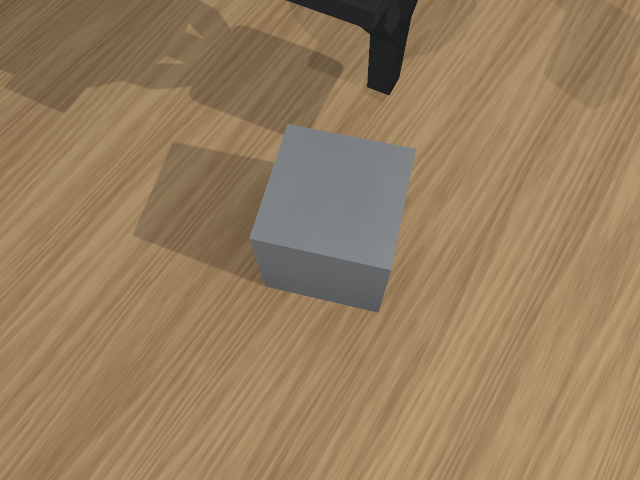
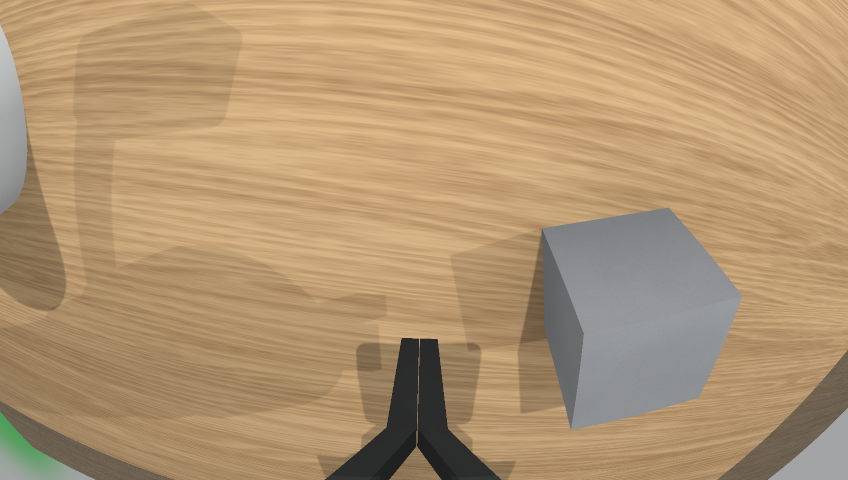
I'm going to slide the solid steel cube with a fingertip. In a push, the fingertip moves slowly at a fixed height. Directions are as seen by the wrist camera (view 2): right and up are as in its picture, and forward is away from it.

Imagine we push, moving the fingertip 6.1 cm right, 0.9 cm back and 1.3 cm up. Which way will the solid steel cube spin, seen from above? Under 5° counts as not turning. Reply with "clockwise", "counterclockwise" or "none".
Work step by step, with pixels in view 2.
The push goes from [419, 349] to [640, 304].
In view 2, it goes mostly right.
The center of mass is at [627, 316]. Projected to the push's height, it's at [631, 325].
The push's line passes above the center of mass.
Pushing right, above the center of mass, turns it clockwise.
Answer: clockwise

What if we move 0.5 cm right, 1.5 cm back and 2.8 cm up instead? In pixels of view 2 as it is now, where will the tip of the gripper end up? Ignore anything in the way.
[438, 251]

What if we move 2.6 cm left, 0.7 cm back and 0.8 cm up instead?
[319, 326]
